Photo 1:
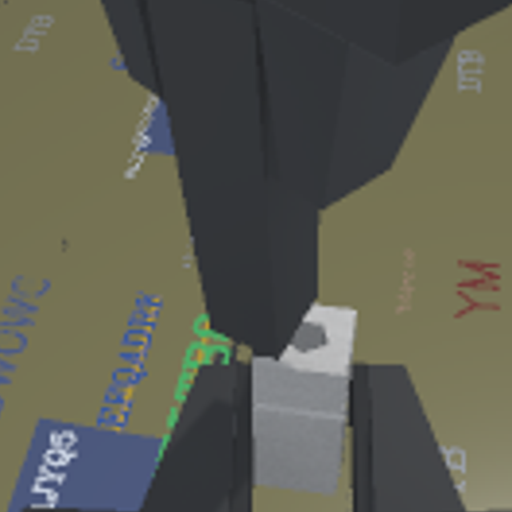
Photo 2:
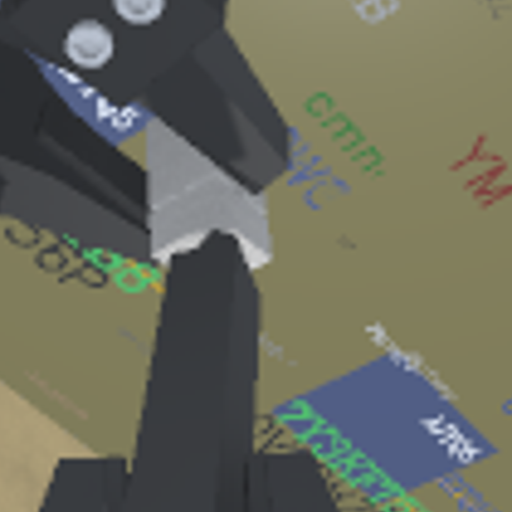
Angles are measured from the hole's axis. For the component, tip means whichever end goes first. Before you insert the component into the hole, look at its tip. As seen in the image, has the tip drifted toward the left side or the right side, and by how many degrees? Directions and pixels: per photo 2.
The right side, 7 degrees
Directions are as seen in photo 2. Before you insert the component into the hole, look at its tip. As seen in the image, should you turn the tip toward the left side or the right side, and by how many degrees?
The left side, 7 degrees
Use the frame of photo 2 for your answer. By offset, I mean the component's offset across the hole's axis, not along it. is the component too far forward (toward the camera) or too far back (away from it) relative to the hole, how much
too far forward, 5.4 mm
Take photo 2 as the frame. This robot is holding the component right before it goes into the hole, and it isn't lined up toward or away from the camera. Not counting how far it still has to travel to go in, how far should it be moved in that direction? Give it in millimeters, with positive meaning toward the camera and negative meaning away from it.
-5.4 mm
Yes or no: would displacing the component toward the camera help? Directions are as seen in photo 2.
No
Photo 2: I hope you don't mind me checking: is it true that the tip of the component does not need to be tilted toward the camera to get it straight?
No
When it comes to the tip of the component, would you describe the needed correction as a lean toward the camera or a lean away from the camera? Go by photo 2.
Toward
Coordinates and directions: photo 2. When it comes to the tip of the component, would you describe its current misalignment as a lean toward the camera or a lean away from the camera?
Away
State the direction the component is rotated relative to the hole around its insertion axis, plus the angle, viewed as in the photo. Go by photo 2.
clockwise, 19°
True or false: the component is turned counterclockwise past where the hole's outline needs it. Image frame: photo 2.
False
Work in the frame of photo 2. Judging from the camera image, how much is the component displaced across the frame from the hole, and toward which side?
1.1 mm toward the right
